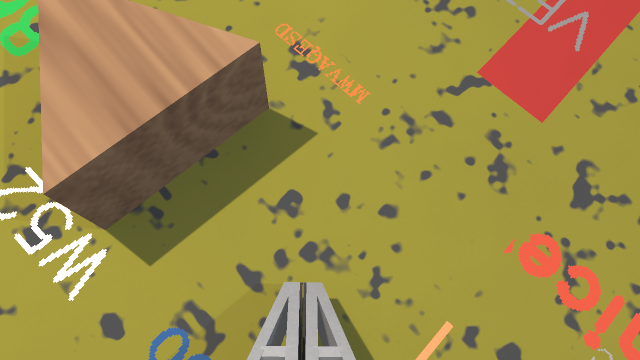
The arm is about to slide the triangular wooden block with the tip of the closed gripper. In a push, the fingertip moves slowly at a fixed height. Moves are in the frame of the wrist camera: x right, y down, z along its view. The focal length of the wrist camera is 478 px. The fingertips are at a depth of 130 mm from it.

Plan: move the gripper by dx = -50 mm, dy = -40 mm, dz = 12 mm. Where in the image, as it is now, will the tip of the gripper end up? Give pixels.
[134, 149]

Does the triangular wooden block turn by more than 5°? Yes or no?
Yes

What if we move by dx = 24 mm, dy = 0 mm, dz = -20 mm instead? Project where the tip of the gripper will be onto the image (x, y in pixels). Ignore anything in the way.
[405, 316]

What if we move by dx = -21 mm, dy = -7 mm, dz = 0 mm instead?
[225, 269]

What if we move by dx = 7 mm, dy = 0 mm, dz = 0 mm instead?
[327, 295]

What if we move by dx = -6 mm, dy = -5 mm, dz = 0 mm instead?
[282, 277]
